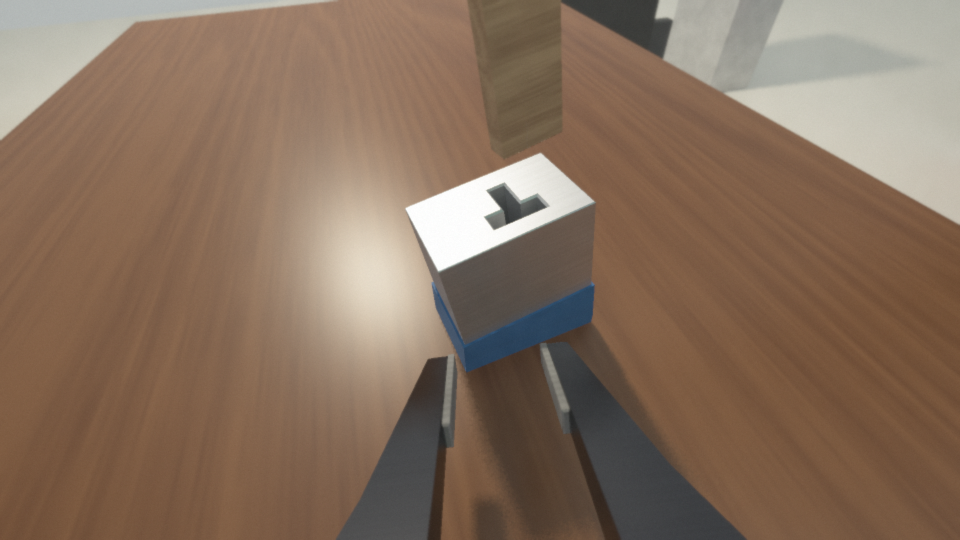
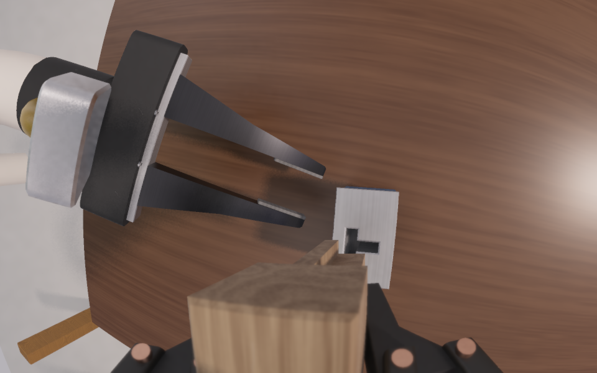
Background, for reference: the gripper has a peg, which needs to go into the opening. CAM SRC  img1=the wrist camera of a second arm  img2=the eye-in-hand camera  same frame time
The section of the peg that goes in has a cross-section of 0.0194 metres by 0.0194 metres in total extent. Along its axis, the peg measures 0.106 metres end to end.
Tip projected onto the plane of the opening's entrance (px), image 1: [523, 207]
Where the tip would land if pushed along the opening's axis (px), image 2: [350, 250]
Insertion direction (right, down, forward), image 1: [0.16, 0.65, 0.74]

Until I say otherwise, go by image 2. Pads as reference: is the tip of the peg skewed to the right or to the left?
Right
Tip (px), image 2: [345, 259]
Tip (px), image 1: [514, 133]
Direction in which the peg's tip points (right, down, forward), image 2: [0.26, 0.04, 0.96]
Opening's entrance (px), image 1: [508, 201]
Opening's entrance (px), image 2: [361, 246]

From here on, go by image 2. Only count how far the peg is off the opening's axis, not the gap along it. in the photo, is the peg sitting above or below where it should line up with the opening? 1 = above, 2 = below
2
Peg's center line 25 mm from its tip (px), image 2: [338, 271]
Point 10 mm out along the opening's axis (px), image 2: [360, 249]

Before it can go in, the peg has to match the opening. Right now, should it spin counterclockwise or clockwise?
clockwise

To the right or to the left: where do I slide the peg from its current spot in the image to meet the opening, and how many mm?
To the right, 6 mm

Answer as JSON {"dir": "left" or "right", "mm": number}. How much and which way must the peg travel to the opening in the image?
{"dir": "right", "mm": 6}

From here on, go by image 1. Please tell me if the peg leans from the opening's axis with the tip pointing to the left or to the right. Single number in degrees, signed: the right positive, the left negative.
0
